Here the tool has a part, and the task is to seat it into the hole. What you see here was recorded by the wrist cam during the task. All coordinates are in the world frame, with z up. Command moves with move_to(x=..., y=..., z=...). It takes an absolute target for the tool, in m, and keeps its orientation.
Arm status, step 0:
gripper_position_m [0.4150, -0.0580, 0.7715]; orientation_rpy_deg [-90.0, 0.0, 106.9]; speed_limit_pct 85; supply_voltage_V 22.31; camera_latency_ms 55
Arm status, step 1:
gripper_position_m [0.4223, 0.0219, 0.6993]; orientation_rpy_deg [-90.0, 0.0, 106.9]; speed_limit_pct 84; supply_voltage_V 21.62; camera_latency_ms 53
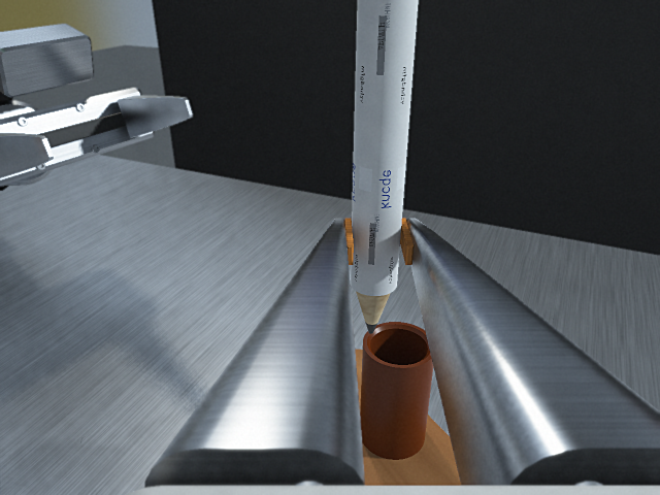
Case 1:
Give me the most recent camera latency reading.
53 ms

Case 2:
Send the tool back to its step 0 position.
move_to(x=0.4150, y=-0.0580, z=0.7715)

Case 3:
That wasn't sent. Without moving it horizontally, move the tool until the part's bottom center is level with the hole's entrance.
move_to(x=0.4223, y=0.0219, z=0.6898)

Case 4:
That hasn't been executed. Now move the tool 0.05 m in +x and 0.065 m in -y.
move_to(x=0.4723, y=-0.0431, z=0.6993)
